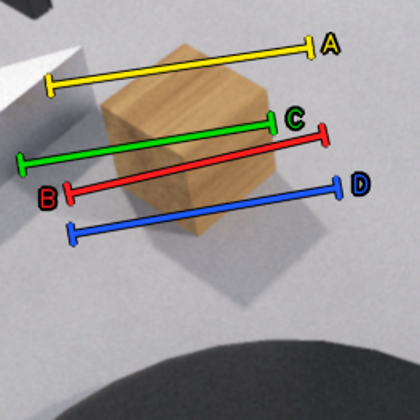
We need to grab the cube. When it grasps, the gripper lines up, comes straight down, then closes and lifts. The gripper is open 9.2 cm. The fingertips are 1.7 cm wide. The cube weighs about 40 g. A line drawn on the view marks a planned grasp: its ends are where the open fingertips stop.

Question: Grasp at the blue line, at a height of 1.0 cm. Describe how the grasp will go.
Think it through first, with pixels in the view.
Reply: Open fingertips: [71, 234] and [337, 187]
Way in: clear.
The fingers overlap it by 3.1 cm from their tips.
They meet a corner or a slope.
That's too steep for friction to hold.
Answer: It slips out as the fingers close.
